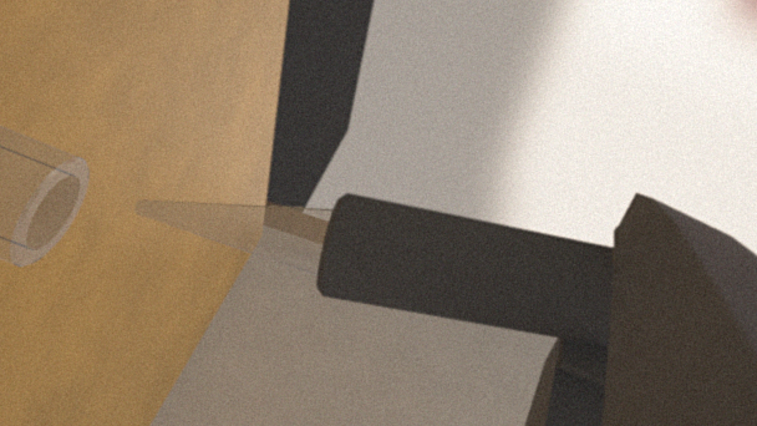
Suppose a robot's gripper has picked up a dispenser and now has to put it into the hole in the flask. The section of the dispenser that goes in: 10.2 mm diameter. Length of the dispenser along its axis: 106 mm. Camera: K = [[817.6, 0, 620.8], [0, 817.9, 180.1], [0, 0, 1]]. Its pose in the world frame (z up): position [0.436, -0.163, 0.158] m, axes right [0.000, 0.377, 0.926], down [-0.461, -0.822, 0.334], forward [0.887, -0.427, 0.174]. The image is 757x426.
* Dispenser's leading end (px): (137,206)
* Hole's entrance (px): (54,212)
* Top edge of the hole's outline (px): (75,175)
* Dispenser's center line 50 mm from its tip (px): (487,273)
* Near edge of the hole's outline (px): (38,207)
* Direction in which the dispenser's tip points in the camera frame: [-0.95, -0.21, -0.21]
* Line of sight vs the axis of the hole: 70°
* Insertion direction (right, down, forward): [-0.89, -0.41, -0.19]

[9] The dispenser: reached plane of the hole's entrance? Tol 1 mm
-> No
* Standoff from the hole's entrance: 0.0091 m
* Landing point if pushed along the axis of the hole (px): (71,180)
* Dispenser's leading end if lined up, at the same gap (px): (120,238)

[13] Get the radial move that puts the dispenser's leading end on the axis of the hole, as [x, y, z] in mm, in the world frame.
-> [-2.8, -4.0, -0.4]

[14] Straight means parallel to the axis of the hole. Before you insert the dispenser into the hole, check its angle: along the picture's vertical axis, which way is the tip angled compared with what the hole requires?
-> Down

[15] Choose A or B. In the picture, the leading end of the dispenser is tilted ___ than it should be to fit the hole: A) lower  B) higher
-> A

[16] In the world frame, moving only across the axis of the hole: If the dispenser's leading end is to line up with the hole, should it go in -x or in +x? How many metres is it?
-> -x, 0.0028 m

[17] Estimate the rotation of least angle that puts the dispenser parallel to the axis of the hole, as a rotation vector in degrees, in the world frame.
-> [10, -6, 0]

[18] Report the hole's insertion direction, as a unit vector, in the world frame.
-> [0.02, 0.08, -1.00]
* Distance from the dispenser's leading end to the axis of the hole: 0.0049 m
